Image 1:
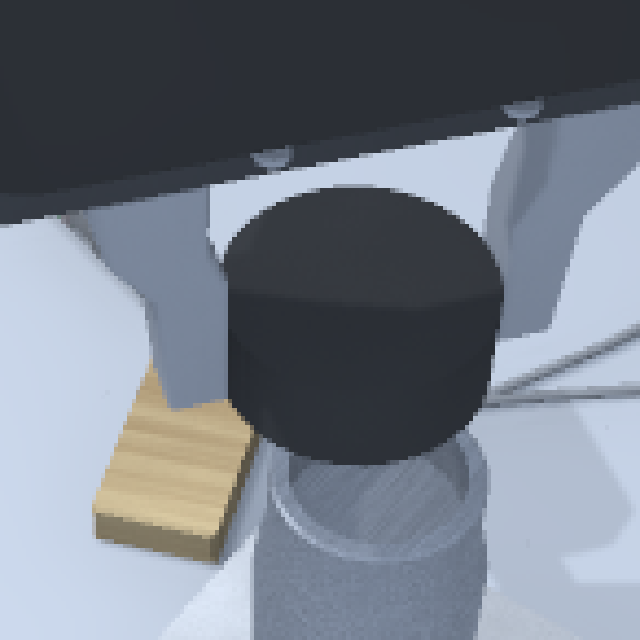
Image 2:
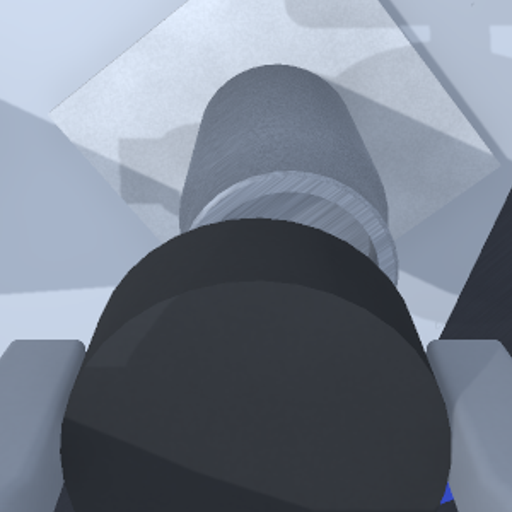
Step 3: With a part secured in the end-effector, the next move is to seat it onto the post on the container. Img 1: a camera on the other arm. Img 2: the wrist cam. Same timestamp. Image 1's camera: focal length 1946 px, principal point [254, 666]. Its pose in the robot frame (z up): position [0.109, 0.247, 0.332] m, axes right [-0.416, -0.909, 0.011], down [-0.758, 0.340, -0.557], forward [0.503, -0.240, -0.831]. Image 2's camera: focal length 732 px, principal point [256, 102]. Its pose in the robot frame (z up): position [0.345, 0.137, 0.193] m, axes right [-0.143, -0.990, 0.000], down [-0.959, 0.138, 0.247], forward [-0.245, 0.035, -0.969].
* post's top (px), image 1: [378, 472]
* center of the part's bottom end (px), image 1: [354, 361]
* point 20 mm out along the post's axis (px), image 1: [387, 390]
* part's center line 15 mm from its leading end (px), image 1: [359, 291]
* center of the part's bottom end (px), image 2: [255, 368]
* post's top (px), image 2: [288, 277]
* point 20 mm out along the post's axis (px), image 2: [294, 345]
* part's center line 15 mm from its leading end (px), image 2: [255, 450]
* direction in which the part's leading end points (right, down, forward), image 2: [0.00, -0.25, 0.97]
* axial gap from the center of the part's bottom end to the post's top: 27.1 mm
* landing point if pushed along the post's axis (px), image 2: [255, 270]
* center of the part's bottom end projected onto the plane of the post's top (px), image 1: [345, 473]
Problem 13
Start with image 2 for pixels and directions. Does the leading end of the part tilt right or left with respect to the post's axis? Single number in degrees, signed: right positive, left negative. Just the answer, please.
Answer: 0
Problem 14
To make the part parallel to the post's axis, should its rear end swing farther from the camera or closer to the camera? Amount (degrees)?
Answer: 0°
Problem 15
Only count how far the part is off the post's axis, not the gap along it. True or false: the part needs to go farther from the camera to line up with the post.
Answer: True
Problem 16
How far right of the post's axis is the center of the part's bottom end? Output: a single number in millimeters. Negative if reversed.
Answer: -5.4
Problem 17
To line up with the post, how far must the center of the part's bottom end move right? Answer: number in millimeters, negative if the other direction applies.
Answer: 5.4
